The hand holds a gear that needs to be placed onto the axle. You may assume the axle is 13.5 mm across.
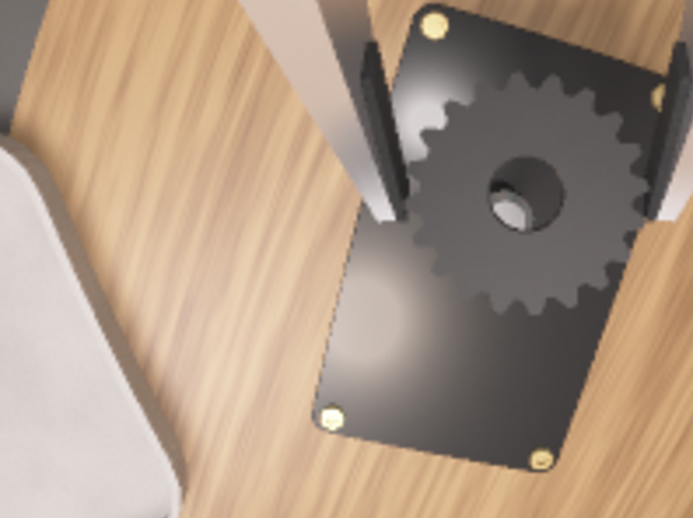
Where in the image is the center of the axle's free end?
[504, 222]
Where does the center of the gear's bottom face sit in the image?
[526, 193]
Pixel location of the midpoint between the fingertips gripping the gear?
[526, 203]
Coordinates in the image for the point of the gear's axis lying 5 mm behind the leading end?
[526, 193]
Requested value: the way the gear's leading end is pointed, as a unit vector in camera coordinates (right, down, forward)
[0.00, -0.20, 0.98]
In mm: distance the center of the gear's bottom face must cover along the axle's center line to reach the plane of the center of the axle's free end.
Unclear at this size: roughly 20 to 39 mm. A closer look would settle it.
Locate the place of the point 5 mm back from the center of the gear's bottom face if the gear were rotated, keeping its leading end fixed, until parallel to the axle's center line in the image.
[530, 198]
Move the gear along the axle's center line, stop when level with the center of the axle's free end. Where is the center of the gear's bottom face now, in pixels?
[507, 172]
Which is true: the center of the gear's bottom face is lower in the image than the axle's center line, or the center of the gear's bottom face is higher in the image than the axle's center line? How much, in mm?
11.3 mm higher
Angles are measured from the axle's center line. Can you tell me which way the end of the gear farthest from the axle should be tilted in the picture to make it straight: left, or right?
Right
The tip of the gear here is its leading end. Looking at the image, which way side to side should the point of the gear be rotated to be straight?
Left
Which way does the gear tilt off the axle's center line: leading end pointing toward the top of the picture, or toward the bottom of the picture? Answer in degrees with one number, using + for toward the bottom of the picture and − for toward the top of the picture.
9.8
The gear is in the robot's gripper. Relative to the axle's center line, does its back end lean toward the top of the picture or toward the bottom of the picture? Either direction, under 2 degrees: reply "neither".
Up
